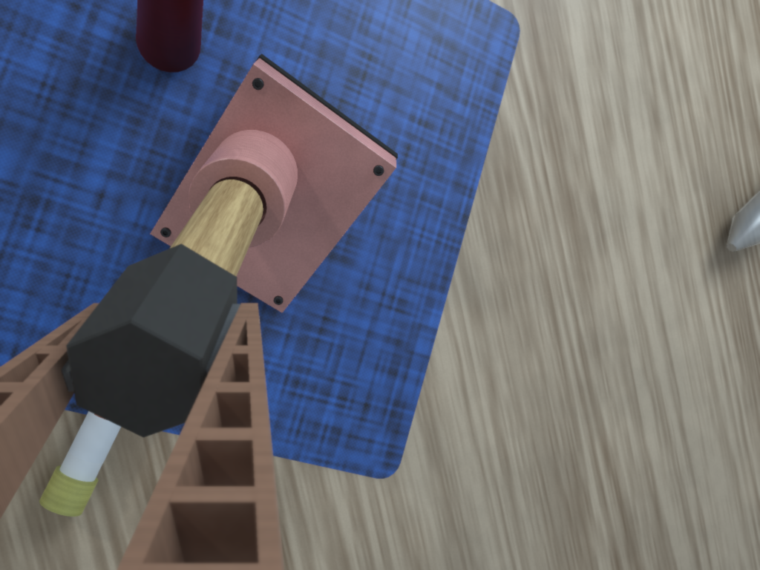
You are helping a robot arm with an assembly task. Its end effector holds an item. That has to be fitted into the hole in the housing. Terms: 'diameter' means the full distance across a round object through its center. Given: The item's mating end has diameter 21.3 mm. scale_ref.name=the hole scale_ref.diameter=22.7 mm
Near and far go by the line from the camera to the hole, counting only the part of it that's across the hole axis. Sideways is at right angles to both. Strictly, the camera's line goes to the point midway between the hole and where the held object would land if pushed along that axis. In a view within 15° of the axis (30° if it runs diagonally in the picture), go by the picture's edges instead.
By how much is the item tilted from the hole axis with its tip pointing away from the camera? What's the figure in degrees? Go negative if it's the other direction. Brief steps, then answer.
If it were straight, the item would be seen about 26° from end-on
It's seen about 26° from end-on
Its back end leans 26 - 26 = 0°
Answer: 0
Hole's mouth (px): [236, 205]
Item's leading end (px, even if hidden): [235, 204]
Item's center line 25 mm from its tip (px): [220, 232]
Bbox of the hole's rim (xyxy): [206, 176, 266, 232]
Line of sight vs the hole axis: 26 degrees
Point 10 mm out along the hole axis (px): [230, 215]
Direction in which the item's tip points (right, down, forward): [0.00, -0.49, 0.87]
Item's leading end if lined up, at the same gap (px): [235, 206]
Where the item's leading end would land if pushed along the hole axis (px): [236, 203]
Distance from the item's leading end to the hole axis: 0.6 mm
